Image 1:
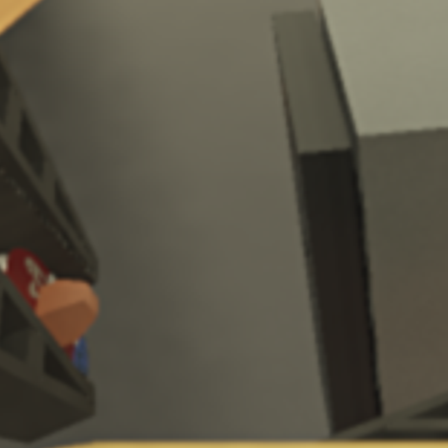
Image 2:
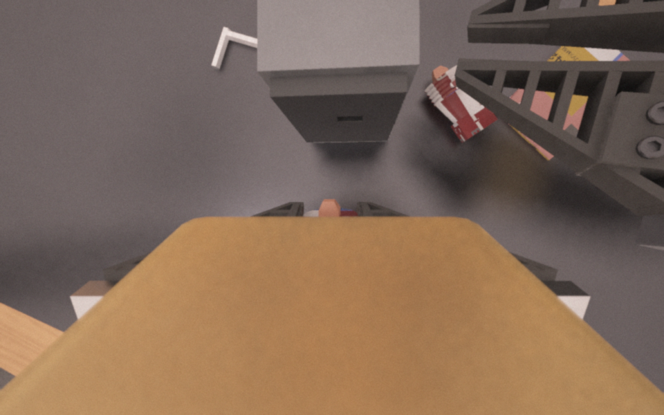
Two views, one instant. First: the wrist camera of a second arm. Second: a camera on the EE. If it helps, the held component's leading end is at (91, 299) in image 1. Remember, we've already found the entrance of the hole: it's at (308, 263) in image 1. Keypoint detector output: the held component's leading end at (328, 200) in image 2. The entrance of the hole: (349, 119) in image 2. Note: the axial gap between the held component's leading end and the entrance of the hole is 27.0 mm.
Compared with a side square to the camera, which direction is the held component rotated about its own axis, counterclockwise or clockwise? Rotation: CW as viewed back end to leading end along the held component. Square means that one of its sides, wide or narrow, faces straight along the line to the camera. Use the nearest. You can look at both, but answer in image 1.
clockwise
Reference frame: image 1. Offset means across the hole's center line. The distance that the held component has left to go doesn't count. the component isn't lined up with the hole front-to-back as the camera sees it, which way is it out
back, away from the camera
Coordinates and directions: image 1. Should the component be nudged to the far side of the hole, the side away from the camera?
No
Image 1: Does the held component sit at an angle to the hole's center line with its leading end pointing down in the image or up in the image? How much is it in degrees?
up, 16°
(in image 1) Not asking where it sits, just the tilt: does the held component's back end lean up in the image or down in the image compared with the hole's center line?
down
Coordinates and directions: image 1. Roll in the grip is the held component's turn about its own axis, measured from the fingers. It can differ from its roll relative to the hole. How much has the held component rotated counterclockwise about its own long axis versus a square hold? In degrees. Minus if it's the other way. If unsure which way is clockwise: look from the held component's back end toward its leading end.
8
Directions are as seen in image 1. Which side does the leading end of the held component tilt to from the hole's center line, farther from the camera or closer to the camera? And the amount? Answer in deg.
closer, 9°
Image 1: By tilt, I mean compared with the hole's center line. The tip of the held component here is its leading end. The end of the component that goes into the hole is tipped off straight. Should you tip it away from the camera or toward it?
away
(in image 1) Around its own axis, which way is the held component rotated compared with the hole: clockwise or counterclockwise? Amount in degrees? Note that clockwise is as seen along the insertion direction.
counterclockwise, 3°
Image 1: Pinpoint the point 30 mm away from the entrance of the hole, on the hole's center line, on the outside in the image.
(49, 294)
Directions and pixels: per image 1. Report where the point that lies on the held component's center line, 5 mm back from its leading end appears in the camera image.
(54, 315)
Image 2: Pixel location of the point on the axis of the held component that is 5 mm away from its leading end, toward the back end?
(329, 213)
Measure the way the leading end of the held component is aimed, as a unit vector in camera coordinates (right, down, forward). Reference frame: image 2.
[-0.05, -0.95, -0.31]
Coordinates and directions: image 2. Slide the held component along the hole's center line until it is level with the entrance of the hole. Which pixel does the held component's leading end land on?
(328, 124)
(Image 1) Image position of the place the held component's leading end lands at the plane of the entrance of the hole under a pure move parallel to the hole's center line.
(308, 274)
